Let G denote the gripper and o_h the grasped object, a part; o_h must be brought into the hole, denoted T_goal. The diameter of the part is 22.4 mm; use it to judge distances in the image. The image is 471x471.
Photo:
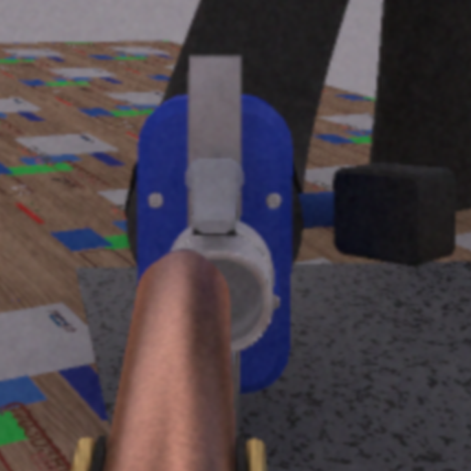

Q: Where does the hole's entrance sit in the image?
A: (220, 303)
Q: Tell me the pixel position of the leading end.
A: (184, 274)
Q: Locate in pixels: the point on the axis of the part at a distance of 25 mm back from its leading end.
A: (181, 319)
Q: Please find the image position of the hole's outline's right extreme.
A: (263, 305)
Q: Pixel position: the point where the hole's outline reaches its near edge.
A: (222, 260)
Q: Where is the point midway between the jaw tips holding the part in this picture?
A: (171, 457)
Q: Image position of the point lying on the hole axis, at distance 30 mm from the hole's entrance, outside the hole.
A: (220, 342)
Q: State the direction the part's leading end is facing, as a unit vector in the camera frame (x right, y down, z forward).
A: [0.02, -0.27, 0.96]
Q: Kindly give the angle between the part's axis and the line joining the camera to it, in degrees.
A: 24.3 deg
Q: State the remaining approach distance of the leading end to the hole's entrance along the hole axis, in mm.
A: 10 mm
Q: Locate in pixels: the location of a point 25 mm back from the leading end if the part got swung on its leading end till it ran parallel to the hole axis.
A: (181, 304)
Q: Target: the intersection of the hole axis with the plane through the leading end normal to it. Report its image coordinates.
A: (220, 315)
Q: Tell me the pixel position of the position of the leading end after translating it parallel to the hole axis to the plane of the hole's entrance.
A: (186, 263)
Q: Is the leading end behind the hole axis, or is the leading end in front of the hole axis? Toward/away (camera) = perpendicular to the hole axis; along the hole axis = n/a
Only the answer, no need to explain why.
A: In front
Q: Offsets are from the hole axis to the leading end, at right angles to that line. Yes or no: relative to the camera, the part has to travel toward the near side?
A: No
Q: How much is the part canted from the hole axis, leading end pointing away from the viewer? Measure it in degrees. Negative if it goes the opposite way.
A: -8.3
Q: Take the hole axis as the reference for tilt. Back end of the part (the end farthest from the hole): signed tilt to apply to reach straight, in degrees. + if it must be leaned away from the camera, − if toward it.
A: -8.3°
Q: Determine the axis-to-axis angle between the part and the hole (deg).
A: 8.3 deg
